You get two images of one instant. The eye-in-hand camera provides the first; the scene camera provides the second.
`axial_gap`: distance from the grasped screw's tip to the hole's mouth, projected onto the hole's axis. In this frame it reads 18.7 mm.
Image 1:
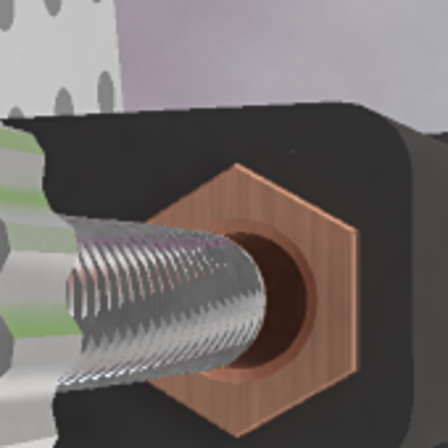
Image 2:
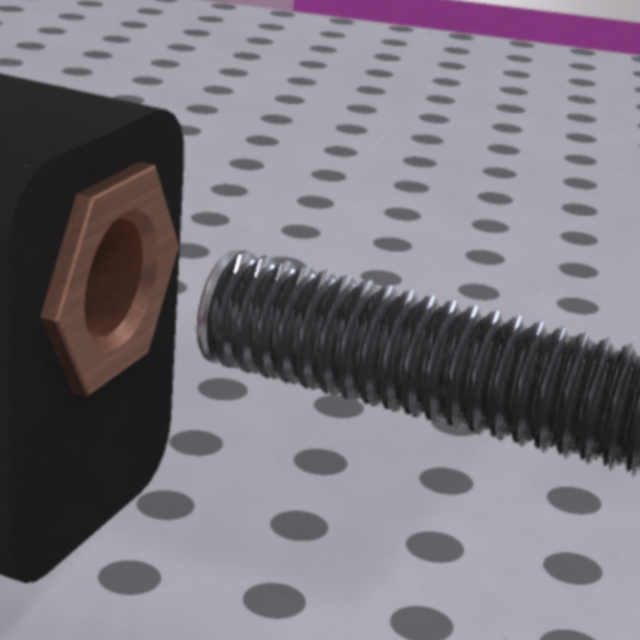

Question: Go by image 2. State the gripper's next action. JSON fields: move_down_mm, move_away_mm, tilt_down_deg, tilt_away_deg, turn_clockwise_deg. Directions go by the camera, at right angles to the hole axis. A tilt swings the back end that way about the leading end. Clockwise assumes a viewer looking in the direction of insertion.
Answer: {"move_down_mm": 0.2, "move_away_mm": 0.1, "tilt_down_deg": 0, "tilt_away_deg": 0, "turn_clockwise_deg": 0}
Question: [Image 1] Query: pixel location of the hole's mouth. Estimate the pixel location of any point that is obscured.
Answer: [235, 300]
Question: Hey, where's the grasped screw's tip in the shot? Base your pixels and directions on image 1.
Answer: [199, 300]
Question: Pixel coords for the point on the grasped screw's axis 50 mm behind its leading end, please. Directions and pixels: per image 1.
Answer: [66, 303]
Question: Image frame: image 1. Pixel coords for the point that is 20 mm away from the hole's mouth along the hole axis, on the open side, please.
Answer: [194, 300]
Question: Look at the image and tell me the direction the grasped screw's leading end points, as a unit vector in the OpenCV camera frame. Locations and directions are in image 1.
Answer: [0.43, -0.01, 0.90]
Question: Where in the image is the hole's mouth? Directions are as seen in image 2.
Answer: [122, 280]
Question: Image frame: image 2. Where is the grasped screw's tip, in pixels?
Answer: [221, 305]
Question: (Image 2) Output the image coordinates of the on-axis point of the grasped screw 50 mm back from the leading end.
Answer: [510, 378]
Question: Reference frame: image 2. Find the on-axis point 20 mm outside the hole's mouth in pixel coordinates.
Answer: [228, 308]
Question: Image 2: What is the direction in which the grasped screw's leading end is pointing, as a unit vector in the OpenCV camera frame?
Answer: [-0.92, -0.25, 0.30]
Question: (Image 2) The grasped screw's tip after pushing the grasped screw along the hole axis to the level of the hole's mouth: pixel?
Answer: [122, 279]
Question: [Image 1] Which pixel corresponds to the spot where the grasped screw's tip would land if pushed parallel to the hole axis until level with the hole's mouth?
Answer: [237, 300]
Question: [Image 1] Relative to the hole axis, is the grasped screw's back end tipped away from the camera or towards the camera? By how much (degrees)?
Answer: 0 degrees
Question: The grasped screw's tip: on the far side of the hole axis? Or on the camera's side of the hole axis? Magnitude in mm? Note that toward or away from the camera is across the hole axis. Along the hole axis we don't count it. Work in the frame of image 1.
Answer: 0 mm
